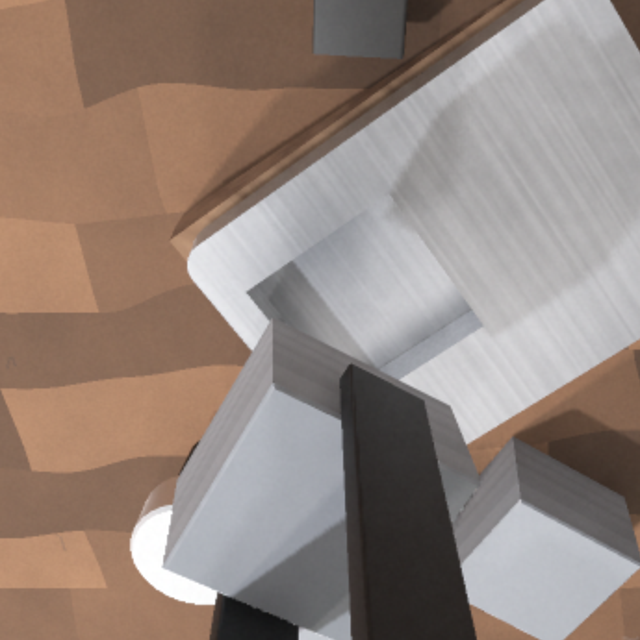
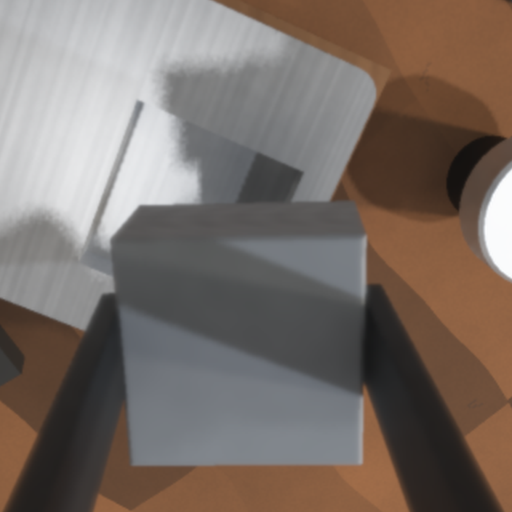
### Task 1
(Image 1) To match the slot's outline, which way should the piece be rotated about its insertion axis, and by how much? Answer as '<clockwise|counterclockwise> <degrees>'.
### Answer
clockwise 25

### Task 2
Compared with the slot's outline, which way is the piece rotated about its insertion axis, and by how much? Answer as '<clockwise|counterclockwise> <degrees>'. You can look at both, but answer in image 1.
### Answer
counterclockwise 25

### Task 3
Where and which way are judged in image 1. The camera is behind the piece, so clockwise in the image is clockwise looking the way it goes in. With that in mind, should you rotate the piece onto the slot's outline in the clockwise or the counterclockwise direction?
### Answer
Rotate it in the clockwise direction.

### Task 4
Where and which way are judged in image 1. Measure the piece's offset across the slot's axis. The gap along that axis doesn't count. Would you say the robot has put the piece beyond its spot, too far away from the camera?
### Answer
Yes

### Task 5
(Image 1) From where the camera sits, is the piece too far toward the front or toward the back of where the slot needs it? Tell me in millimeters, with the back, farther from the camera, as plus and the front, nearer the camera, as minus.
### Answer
+7 mm

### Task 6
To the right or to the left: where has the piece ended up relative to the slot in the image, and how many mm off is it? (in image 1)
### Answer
To the left, 12 mm

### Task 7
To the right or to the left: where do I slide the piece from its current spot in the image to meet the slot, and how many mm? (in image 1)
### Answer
To the right, 12 mm

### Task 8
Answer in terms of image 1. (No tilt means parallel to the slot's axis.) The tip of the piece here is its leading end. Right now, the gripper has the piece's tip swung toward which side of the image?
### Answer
Left

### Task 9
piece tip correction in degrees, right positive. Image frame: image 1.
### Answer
2
